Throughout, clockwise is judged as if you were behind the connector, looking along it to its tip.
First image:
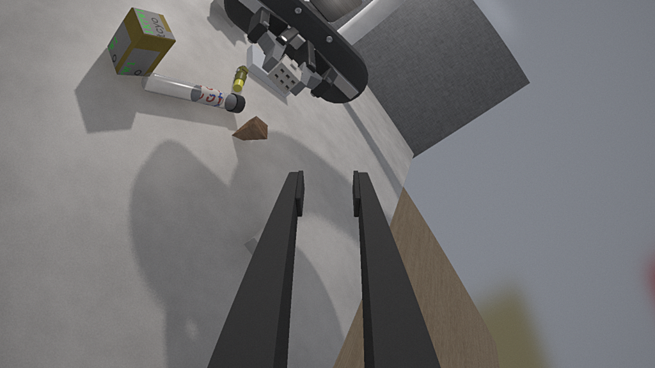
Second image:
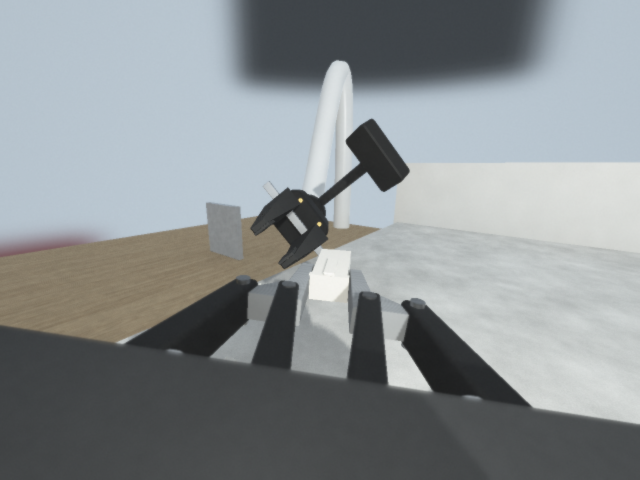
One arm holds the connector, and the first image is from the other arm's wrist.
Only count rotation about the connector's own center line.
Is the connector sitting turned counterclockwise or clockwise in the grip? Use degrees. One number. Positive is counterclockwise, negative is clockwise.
5
